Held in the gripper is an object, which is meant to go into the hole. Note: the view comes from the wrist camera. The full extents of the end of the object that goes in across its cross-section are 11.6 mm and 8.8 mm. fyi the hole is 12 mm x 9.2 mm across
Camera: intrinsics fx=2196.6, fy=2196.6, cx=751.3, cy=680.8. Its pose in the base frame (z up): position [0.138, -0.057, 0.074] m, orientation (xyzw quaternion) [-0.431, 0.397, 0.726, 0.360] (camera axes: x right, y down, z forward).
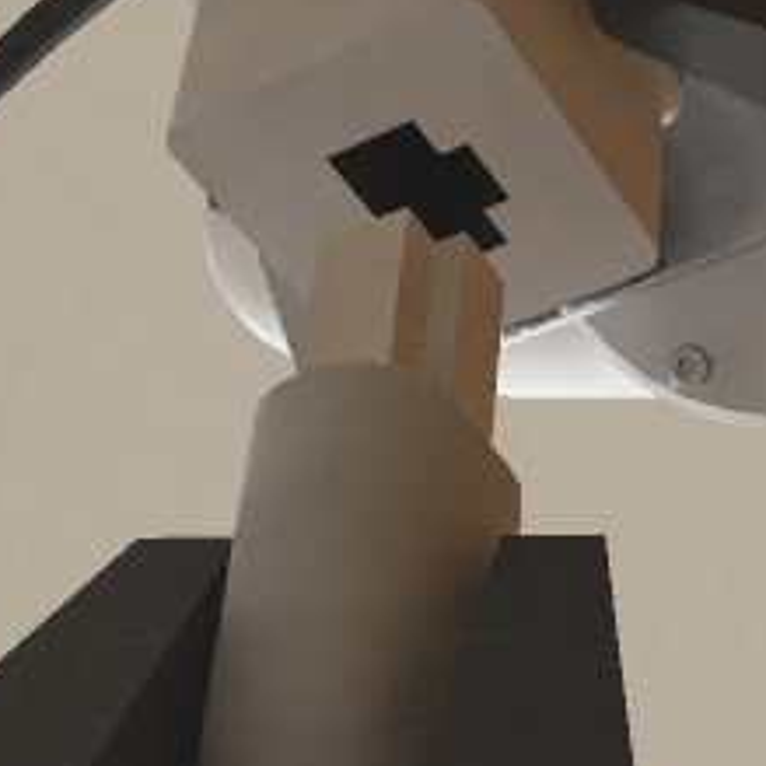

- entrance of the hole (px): (419, 201)
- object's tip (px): (412, 280)
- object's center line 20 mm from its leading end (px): (383, 521)
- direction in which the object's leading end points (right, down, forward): [0.00, -0.82, 0.57]
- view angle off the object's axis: 46°
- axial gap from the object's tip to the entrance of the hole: 10.7 mm
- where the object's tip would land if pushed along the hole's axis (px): (425, 172)
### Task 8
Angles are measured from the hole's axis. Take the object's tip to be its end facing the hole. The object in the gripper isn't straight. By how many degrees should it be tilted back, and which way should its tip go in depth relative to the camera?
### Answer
2°, tip away from the camera
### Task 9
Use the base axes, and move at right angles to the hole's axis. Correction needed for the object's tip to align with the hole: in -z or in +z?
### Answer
+z
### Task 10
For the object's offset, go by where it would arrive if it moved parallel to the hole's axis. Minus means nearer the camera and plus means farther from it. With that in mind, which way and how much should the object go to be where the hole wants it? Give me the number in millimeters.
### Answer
+2.6 mm
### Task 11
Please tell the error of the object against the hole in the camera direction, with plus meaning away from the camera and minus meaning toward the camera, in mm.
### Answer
-2.6 mm
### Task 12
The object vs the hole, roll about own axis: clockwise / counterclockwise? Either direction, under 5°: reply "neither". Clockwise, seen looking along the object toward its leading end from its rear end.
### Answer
neither
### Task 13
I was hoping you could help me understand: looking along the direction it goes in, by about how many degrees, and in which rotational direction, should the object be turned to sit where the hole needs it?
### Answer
2° counterclockwise
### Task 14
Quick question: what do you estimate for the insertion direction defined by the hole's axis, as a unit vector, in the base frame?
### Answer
[0.49, 0.87, -0.01]
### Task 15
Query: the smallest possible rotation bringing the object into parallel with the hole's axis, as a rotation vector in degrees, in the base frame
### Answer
[1, -1, 2]
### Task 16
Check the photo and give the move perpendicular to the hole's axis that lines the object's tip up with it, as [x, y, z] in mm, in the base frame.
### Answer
[-1.7, 1.0, 1.7]
